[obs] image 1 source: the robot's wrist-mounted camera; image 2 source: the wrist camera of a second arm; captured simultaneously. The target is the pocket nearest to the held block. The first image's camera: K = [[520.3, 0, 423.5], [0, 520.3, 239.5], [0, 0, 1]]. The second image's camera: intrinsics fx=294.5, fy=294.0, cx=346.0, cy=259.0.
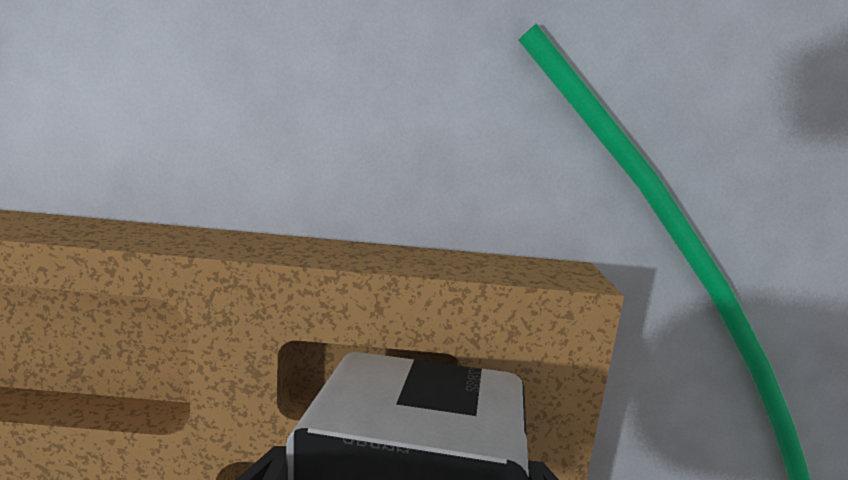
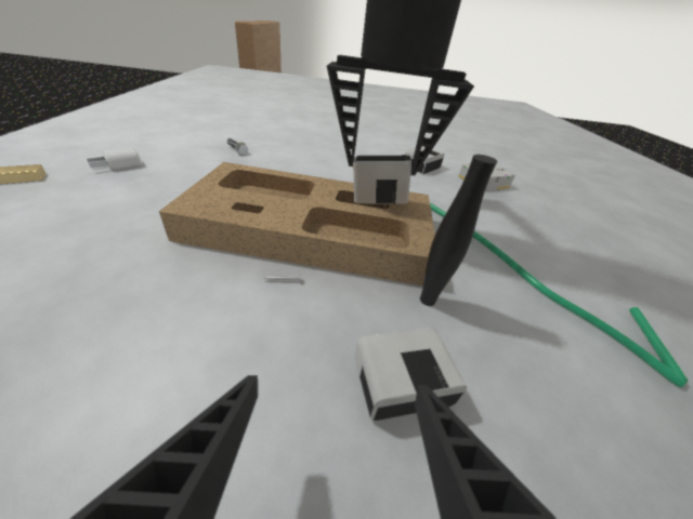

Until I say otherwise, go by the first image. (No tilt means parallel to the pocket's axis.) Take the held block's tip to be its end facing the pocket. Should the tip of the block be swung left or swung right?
It should be swung left.
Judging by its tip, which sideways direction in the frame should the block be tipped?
Left
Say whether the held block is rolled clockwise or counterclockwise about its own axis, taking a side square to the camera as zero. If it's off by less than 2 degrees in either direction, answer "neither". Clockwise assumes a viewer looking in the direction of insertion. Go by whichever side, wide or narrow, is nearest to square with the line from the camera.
Counterclockwise
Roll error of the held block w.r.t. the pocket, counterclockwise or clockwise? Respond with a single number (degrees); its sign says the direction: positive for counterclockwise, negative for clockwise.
2
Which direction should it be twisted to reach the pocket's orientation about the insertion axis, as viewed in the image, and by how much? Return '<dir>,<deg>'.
clockwise,2
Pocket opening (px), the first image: (368, 387)
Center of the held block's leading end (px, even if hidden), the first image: (428, 400)
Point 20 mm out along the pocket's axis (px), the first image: (359, 430)
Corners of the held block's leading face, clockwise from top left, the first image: (343, 351), (523, 375), (514, 451), (341, 424)
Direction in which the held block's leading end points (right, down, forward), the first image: [0.16, -0.23, 0.96]
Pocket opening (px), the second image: (362, 199)
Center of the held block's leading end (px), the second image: (381, 198)
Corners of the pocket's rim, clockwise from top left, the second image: (338, 189), (389, 197), (388, 209), (334, 200)
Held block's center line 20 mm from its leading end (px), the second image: (381, 178)
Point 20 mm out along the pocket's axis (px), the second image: (365, 180)
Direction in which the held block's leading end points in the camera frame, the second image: [0.04, 0.80, 0.60]
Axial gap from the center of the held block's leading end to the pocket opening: 4.1 mm
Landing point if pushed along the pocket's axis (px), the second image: (380, 202)
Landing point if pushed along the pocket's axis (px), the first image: (428, 392)
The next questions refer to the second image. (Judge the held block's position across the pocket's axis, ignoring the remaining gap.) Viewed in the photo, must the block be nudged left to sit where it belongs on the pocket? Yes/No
Yes
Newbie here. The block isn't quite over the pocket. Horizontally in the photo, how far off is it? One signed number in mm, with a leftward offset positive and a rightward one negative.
-17.4 mm
